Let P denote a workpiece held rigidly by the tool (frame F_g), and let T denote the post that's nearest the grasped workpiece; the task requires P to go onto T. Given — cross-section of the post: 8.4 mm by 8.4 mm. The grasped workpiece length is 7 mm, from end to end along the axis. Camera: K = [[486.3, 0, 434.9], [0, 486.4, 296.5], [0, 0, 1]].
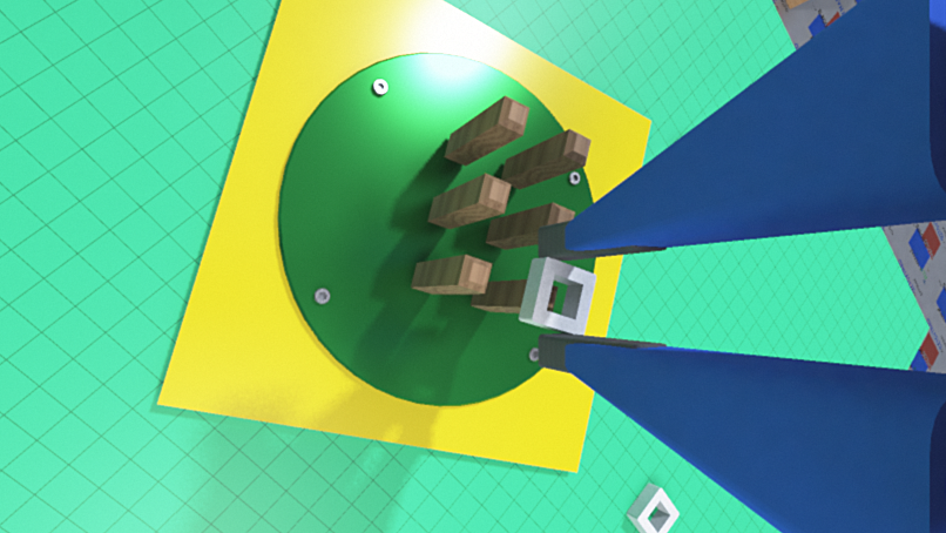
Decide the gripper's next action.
It's lined up and straight, so guide it straight on.

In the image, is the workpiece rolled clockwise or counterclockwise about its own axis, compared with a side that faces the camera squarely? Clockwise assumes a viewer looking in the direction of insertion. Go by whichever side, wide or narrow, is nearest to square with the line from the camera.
clockwise

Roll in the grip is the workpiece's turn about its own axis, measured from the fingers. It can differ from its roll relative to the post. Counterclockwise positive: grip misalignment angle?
-15.4°

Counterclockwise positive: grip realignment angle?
+15.4°
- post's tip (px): [547, 297]
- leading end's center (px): [550, 297]
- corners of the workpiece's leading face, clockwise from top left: [531, 257], [580, 276], [567, 335], [517, 320]
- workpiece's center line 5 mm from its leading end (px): [561, 297]
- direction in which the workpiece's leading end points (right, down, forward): [-0.40, 0.00, 0.91]
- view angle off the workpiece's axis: 37.1°
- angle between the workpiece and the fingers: 0.1°
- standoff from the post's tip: 1.1 mm
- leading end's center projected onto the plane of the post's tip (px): [547, 297]
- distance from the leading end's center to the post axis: 0.1 mm
